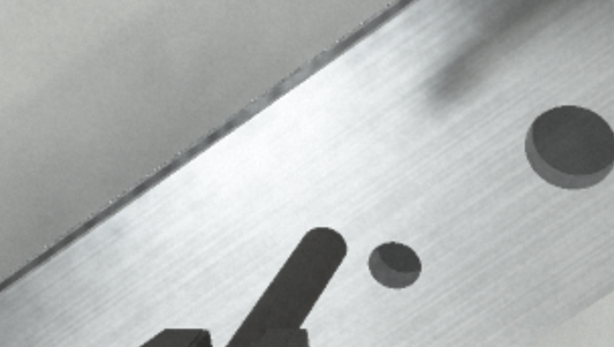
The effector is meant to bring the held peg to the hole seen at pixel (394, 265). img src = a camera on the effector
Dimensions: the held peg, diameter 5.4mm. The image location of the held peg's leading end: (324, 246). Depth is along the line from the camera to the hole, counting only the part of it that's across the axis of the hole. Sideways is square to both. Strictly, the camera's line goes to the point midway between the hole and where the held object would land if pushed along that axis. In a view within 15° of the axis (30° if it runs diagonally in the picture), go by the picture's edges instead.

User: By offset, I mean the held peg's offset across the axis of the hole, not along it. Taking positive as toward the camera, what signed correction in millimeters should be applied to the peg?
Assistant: -12.8 mm
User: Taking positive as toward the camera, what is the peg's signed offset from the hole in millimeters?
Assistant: +12.8 mm
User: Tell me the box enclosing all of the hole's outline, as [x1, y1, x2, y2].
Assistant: [368, 241, 421, 288]
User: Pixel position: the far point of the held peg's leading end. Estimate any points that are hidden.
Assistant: (314, 262)
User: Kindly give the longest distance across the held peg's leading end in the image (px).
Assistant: 46 px
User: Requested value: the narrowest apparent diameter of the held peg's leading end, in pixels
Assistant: 38 px
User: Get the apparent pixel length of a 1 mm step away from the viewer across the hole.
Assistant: 6.4
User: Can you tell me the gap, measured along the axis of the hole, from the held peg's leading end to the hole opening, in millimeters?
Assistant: 20.7 mm
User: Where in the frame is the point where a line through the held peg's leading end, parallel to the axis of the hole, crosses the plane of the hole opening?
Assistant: (383, 163)
